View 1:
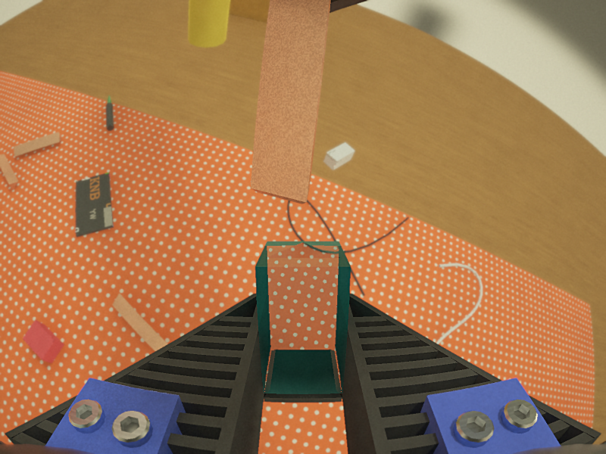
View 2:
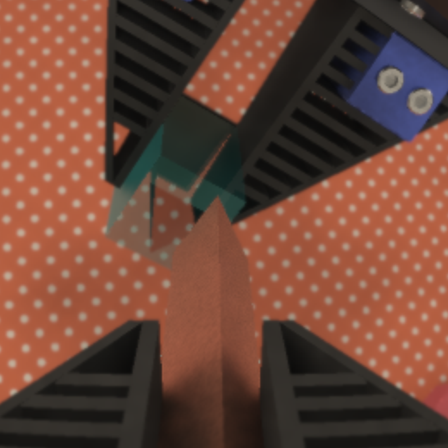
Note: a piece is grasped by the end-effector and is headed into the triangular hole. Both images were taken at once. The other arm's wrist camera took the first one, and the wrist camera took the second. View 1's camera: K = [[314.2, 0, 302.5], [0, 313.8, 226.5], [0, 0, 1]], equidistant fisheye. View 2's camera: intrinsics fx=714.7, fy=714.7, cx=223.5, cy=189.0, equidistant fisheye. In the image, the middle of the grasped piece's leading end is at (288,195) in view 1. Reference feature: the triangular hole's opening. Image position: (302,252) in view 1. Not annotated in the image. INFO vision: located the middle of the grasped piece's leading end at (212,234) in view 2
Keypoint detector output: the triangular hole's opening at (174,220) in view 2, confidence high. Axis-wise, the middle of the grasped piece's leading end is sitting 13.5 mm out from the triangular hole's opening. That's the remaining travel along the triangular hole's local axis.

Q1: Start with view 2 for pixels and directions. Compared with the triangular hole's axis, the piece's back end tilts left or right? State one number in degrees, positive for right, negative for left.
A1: -1

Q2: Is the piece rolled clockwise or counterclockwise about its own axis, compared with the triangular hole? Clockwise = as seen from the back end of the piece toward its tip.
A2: clockwise

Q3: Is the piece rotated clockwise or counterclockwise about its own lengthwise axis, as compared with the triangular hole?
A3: clockwise

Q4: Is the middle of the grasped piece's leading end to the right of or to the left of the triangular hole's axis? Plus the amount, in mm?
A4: right, 7 mm

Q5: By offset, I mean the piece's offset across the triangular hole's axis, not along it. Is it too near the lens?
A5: Yes

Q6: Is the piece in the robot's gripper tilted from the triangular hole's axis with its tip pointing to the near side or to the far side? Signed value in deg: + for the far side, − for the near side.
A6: 9

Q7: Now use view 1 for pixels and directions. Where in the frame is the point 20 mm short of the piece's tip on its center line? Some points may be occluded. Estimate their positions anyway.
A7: (299,90)

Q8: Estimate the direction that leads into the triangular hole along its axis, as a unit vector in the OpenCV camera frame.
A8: [0.00, 0.98, 0.19]

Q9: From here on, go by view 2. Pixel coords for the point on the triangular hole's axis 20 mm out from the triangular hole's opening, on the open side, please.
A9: (171,285)

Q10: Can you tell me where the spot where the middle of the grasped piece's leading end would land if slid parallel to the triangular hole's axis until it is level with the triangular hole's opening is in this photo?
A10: (211,193)

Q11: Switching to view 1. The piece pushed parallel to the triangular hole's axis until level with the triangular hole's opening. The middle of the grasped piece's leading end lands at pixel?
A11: (289,263)

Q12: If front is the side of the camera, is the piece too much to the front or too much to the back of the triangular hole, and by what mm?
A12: Too much to the front, 9 mm.

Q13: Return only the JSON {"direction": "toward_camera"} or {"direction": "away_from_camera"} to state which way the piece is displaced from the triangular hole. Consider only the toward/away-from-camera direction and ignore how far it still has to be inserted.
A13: {"direction": "toward_camera"}

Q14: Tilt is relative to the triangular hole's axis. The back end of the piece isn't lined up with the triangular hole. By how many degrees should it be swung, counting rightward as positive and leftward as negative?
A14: -6°

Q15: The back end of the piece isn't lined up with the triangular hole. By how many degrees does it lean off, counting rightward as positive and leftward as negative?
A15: +6°
